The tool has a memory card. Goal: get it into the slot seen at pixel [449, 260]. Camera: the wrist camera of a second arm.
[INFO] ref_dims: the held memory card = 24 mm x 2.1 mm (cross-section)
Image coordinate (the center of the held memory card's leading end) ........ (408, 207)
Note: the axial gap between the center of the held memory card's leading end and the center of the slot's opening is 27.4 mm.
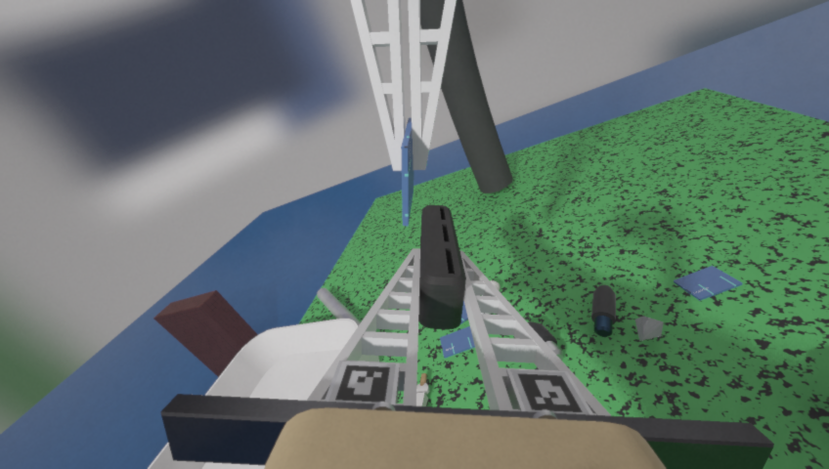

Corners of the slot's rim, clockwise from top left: (445, 248), (450, 248), (454, 273), (448, 273)
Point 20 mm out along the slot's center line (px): (453, 219)
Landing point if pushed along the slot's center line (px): (406, 267)
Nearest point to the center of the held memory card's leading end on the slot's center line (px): (454, 203)
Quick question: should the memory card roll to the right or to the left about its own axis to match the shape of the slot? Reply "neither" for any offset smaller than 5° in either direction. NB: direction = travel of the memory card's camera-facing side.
neither
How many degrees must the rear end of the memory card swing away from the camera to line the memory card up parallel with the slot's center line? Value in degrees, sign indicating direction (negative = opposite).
17
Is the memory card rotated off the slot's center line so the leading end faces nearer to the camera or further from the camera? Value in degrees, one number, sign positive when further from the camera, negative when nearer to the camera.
17
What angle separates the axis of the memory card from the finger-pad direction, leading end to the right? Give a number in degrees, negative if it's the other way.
-4
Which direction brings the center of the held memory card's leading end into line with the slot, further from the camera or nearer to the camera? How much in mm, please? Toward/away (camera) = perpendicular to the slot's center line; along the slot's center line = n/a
9.0 mm further
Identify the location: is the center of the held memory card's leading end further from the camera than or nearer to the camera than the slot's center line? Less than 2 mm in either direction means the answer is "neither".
Nearer
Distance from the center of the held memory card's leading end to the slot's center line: 21.0 mm
